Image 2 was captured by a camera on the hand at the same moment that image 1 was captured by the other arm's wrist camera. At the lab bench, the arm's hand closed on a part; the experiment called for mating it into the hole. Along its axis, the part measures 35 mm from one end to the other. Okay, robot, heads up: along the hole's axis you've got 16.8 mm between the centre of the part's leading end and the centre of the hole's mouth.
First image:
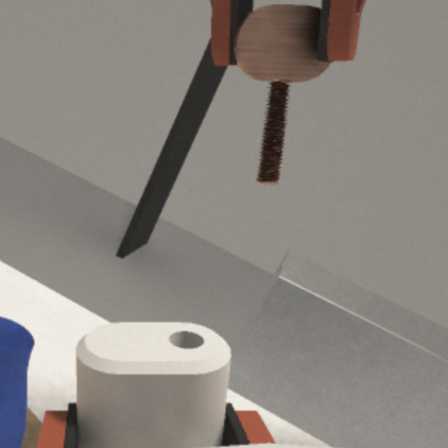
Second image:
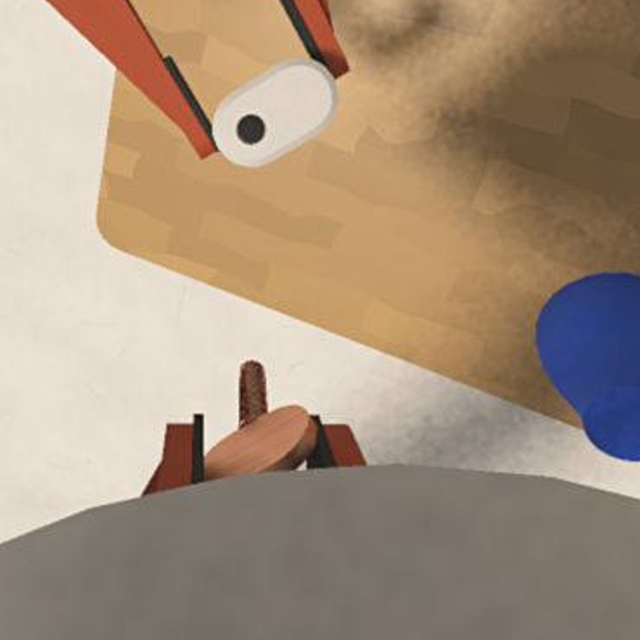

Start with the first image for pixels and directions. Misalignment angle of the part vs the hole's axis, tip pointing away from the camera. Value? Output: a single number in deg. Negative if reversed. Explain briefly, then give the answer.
If it were straight, the part would be seen about 76° from end-on
It's seen about 81° from end-on
Its tail end leans 81 - 76 = 5° further from the camera, so its tip points nearer to the camera
=> -5

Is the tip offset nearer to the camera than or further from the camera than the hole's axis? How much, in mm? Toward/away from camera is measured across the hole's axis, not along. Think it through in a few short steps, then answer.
Tip at (267, 182), hole at (186, 339)
Gap along the axis ≈ 16.8 mm
Pushed straight in, it lands at (259, 255)
Its miss has a component of 89.0 px further from the camera
Scale that way ≈ 2.15 px/mm
Offset = 89.0 / 2.15 = 41.4 mm
=> further, 41.4 mm
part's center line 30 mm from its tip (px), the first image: (286, 30)
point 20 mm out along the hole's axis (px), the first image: (194, 225)
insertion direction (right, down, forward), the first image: [0.00, 0.91, 0.40]
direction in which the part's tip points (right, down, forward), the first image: [-0.03, 0.94, 0.33]
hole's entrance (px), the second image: (251, 129)
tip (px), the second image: (252, 371)
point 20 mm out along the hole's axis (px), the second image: (250, 132)
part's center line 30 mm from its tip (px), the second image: (254, 465)
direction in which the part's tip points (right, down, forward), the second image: [0.05, -0.29, 0.96]
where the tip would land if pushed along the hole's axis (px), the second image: (252, 342)

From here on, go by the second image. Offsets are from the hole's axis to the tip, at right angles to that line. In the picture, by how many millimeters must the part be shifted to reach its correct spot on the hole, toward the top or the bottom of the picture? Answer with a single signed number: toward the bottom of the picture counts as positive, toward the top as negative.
-43.1 mm

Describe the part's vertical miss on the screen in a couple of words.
Too far down
